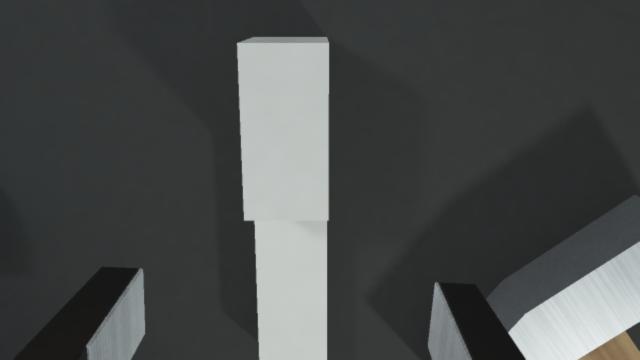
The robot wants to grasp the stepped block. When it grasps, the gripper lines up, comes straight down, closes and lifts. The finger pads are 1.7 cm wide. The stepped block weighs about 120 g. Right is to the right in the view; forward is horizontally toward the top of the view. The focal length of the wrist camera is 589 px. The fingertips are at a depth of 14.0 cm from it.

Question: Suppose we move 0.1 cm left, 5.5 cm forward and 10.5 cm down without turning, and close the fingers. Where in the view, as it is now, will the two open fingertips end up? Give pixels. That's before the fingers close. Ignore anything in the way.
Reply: (209, 40) and (386, 50)

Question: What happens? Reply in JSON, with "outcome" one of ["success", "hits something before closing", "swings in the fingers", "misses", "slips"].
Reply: {"outcome": "success"}

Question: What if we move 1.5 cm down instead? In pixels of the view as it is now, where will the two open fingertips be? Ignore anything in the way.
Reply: (160, 274) and (420, 287)

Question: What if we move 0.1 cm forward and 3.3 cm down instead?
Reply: (176, 245) and (410, 256)
